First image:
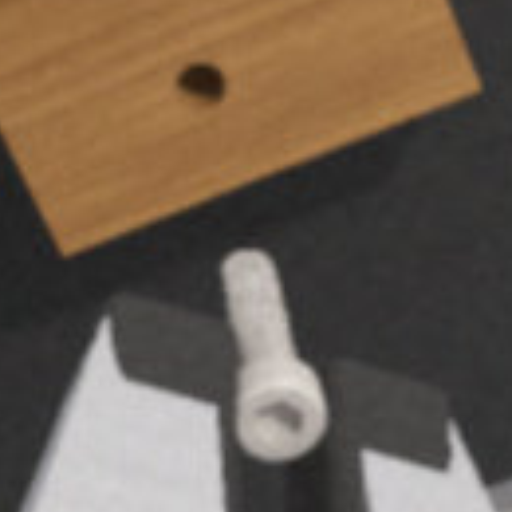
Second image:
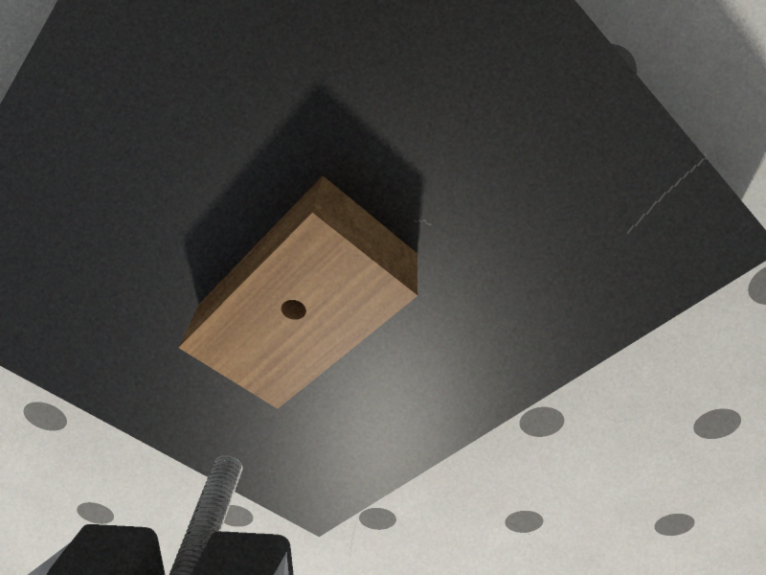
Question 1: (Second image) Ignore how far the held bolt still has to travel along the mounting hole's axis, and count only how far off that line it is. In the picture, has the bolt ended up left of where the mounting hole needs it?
Yes

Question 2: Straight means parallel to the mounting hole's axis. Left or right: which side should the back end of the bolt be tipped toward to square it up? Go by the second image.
Right
